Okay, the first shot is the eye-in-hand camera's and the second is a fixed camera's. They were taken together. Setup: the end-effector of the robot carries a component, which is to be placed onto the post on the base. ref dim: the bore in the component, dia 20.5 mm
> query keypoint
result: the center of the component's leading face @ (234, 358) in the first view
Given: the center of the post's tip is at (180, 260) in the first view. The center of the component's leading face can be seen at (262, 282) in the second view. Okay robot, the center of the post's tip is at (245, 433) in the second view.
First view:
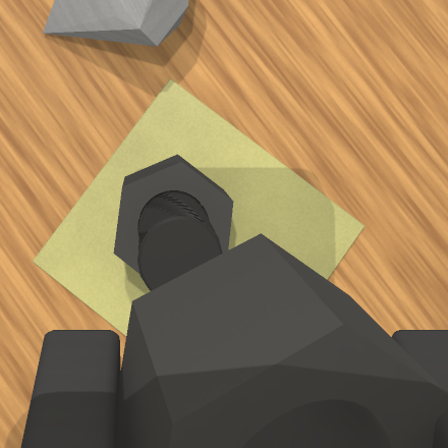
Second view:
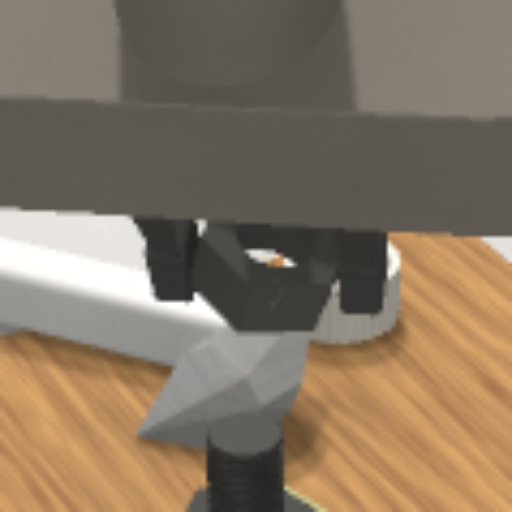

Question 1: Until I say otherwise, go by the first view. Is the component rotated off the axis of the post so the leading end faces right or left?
left

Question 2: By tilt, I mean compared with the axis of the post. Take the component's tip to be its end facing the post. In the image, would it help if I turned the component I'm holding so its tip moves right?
Yes

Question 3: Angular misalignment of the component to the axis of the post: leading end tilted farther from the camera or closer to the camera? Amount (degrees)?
closer, 18°

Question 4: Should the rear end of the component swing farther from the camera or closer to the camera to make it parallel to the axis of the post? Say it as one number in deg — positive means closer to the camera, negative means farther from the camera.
+18

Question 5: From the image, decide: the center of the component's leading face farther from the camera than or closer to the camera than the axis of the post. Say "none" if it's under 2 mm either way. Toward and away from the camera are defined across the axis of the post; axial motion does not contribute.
none

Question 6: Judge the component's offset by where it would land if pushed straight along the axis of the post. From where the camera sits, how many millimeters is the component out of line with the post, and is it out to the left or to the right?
4.5 mm, to the right

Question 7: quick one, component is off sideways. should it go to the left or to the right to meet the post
to the left
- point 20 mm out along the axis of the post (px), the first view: (188, 298)
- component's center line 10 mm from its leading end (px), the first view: (271, 425)
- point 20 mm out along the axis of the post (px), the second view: (244, 366)
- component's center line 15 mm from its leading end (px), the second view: (276, 239)
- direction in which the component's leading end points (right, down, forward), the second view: [-0.08, 0.55, 0.83]
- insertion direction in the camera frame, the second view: [0.10, 0.77, 0.62]
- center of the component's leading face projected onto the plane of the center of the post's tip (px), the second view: (262, 431)
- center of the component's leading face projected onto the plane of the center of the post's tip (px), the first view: (199, 252)

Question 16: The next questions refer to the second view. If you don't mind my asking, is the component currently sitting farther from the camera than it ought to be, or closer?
farther

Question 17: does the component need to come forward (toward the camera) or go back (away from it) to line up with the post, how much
forward, 1.0 mm
